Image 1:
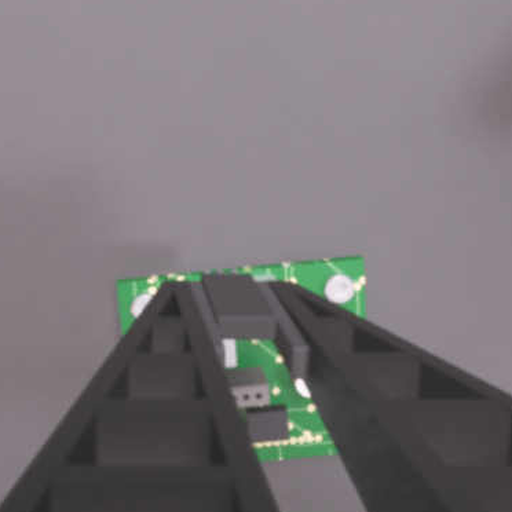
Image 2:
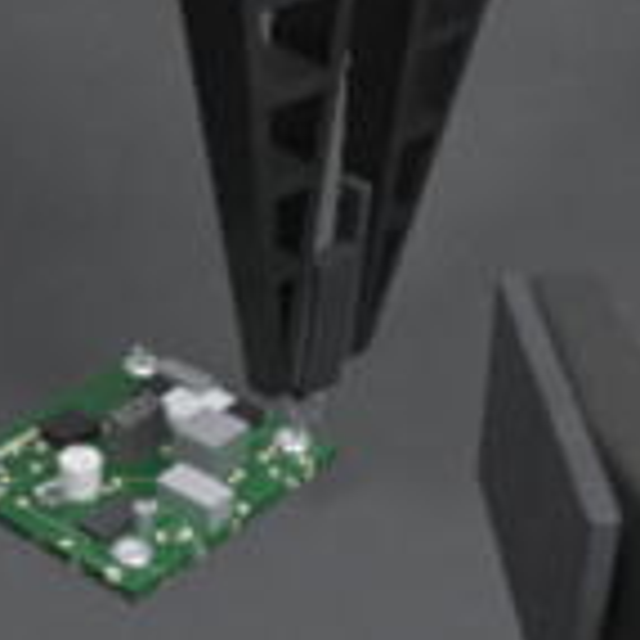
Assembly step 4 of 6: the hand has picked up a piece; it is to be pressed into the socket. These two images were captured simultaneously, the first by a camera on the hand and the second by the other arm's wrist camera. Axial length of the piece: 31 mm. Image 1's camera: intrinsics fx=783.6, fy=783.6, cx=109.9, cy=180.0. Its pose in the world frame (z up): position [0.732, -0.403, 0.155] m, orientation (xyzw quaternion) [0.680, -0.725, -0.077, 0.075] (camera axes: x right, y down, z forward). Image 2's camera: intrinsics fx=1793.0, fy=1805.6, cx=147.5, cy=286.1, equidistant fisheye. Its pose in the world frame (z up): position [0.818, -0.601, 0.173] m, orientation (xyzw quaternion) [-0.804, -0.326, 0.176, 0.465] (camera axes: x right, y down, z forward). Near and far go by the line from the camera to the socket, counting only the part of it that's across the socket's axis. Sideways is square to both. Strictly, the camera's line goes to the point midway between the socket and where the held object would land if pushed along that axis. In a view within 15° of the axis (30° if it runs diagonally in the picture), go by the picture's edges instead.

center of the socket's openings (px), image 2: (137, 406)
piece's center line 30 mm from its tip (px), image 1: (245, 326)
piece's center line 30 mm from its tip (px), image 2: (330, 258)
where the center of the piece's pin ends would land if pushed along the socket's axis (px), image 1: (214, 257)

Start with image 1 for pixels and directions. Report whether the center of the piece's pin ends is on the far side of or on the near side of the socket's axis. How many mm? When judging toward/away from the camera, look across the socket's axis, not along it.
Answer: near side, 29.9 mm
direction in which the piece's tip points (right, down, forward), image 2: [-0.07, 0.84, 0.53]
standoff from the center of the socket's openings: 7.7 mm

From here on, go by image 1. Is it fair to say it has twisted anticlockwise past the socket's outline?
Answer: No

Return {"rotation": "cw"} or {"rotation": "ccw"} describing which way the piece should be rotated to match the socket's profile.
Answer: {"rotation": "ccw"}
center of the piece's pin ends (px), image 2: (304, 428)
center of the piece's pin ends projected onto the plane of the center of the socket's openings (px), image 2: (301, 470)
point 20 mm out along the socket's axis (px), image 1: (265, 452)
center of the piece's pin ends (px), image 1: (219, 271)
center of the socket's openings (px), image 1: (246, 397)

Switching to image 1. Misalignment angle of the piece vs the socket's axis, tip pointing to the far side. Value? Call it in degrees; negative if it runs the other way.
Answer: 4

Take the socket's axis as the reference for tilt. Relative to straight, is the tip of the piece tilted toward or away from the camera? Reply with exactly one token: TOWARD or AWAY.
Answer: AWAY
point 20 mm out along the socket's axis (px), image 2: (140, 299)

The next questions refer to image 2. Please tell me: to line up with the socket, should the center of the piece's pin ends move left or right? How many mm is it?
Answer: left, 26.2 mm

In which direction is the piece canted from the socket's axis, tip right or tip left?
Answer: left

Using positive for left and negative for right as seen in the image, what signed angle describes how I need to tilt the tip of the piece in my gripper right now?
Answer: -3°
